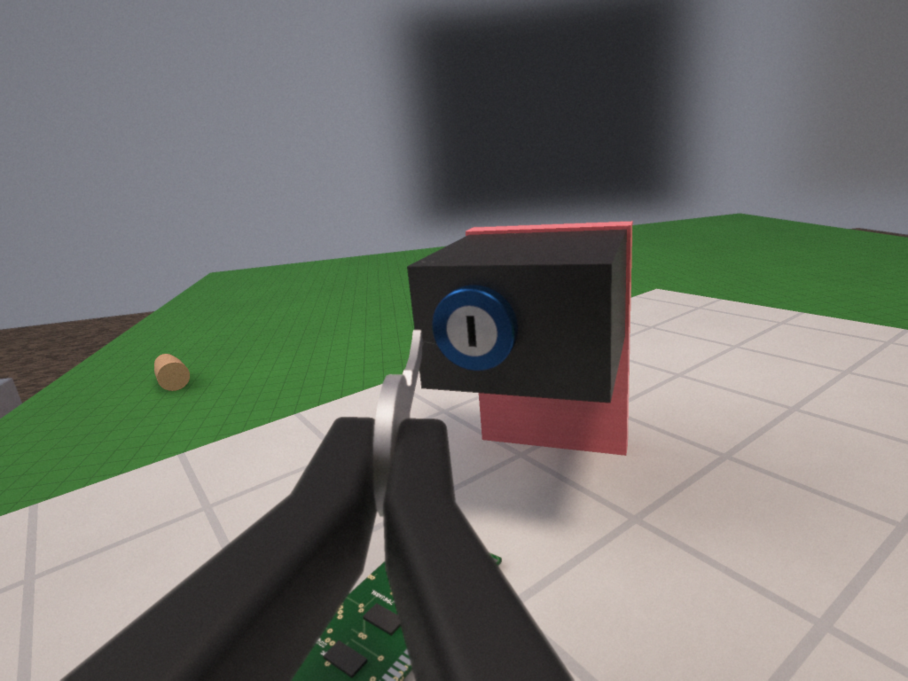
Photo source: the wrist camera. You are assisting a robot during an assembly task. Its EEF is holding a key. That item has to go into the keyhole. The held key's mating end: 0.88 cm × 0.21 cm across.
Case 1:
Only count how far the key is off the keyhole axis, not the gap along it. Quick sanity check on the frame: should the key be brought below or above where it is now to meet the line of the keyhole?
Above
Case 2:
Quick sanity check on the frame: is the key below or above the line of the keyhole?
Below
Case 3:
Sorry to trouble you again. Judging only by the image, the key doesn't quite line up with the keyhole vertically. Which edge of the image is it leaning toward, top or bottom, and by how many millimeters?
Bottom, 3 mm
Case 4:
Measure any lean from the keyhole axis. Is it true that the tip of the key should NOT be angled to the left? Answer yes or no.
yes
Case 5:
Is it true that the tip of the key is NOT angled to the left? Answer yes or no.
no
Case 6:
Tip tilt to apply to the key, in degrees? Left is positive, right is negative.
-18°
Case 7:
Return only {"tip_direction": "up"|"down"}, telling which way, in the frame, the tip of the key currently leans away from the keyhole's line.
{"tip_direction": "up"}
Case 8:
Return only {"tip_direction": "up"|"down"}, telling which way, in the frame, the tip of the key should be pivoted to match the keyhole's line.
{"tip_direction": "down"}
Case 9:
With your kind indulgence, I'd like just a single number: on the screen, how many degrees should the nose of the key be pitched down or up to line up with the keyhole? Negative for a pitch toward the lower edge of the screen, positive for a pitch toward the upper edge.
-6°
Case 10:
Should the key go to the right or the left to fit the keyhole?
It should go to the right.
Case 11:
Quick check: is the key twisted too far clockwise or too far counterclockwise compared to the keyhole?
clockwise
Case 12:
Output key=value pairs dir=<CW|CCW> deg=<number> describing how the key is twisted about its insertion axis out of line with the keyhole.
dir=CW deg=6
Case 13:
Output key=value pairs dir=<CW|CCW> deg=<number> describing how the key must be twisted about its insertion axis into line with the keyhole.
dir=CCW deg=6
